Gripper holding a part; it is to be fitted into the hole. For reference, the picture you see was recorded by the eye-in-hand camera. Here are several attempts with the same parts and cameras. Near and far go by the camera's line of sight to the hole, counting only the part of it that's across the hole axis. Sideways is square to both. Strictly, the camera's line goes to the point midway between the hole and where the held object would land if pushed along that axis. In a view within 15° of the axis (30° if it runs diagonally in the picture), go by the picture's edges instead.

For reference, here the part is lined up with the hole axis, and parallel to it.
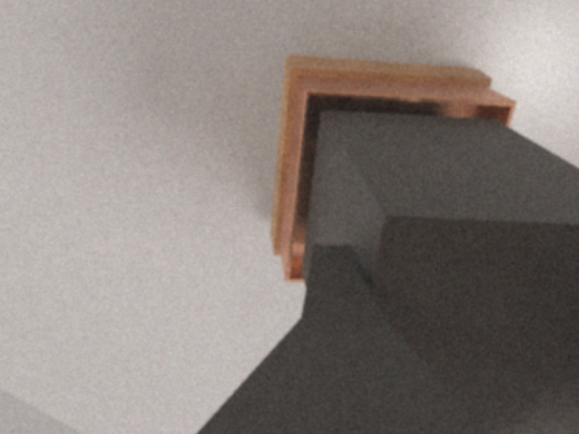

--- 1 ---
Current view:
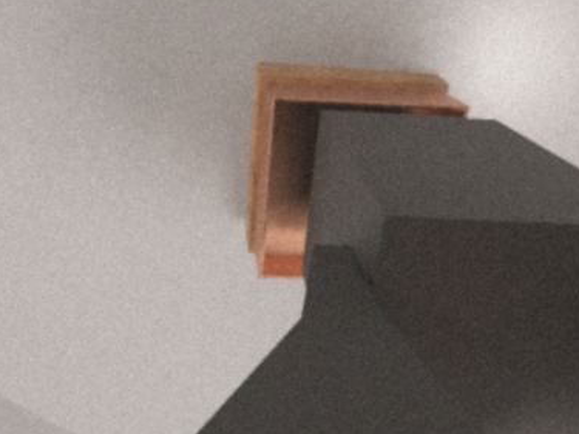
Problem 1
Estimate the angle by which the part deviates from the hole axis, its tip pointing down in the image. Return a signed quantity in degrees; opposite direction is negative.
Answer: 0
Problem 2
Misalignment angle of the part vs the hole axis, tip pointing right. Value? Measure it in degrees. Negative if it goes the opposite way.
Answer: 2
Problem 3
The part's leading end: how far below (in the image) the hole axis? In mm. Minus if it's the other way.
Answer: -4
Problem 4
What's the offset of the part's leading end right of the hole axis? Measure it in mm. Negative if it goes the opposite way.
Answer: 8

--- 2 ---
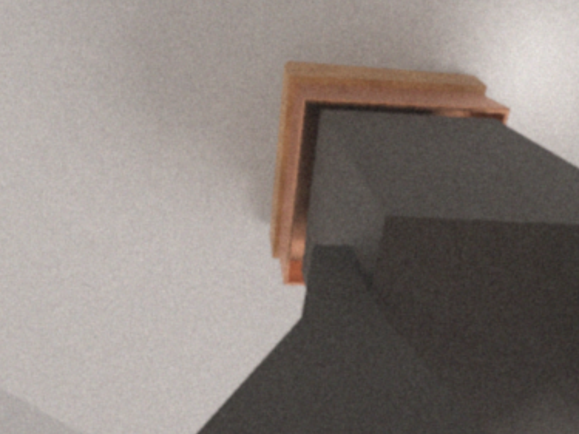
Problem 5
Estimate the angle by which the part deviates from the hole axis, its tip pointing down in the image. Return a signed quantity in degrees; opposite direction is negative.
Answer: 0
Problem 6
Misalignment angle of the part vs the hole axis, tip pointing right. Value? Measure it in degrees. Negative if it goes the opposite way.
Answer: 0
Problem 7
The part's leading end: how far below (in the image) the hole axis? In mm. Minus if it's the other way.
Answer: -3
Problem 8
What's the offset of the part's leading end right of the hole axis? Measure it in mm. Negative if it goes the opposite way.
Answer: 0

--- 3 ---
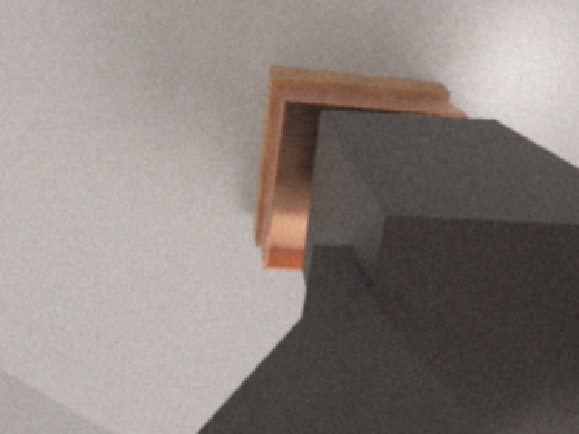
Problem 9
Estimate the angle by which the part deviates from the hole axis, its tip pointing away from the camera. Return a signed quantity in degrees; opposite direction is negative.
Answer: 0
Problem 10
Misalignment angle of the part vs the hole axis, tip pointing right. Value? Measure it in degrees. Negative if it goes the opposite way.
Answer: 0
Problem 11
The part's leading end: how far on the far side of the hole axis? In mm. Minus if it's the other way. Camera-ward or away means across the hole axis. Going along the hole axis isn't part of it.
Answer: -3
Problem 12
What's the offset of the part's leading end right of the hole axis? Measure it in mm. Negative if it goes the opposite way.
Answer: 8

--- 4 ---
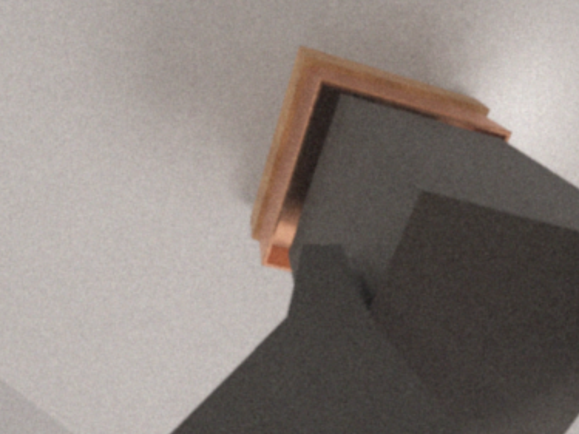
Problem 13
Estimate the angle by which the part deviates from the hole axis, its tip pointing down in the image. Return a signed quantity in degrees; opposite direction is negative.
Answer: 0
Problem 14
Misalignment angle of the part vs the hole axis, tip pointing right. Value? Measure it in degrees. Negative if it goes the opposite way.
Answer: 0
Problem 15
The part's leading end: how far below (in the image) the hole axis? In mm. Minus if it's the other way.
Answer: -2
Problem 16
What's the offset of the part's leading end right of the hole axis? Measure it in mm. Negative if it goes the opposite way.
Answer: 2

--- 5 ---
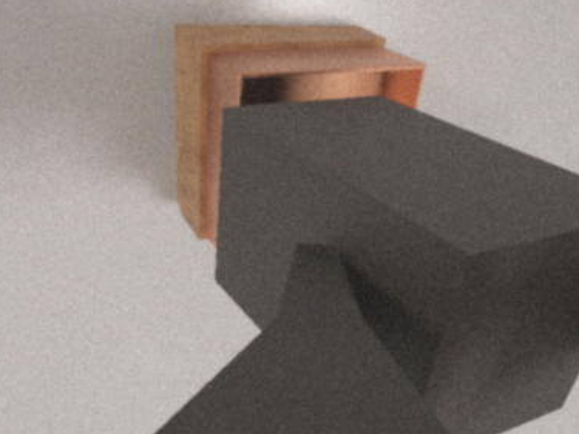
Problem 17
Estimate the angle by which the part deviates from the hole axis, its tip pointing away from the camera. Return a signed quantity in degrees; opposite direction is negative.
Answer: -5
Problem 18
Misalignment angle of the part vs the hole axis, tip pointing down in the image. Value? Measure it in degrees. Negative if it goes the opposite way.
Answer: 4
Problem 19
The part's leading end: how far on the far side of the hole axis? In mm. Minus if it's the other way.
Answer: -11
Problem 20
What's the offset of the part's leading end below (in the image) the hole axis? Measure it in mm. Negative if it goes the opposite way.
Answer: 10

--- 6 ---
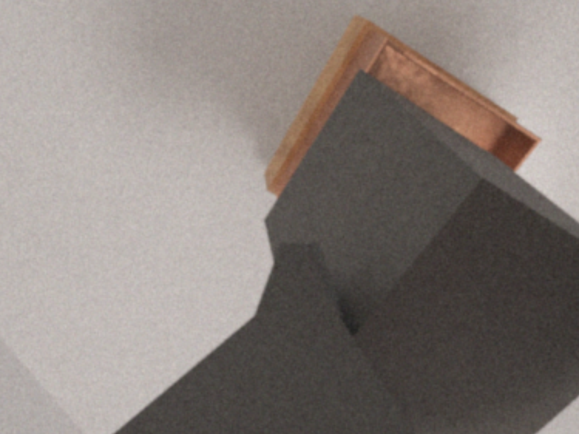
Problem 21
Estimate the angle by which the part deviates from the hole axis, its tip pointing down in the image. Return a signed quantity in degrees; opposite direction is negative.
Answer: -3
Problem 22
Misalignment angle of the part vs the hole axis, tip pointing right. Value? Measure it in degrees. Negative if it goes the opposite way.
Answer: -3
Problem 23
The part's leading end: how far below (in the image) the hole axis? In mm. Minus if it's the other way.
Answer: -1
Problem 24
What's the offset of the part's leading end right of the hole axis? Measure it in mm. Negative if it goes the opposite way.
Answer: -12

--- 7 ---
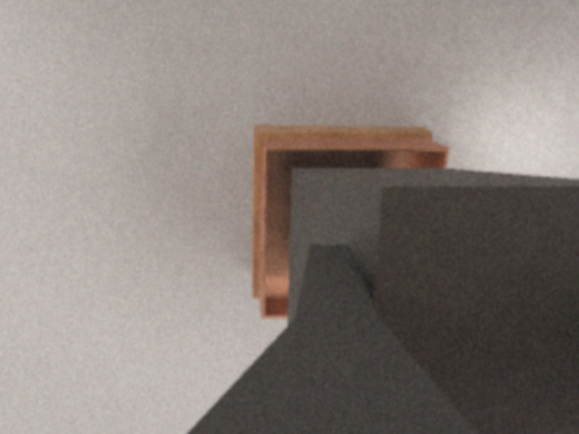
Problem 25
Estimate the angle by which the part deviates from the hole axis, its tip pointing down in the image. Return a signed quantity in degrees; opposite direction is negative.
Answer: 7
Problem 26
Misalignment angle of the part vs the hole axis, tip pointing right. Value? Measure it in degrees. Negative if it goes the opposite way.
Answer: -5
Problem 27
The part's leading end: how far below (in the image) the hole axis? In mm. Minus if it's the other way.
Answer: -1
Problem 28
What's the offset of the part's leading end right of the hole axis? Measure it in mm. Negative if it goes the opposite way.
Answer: 2
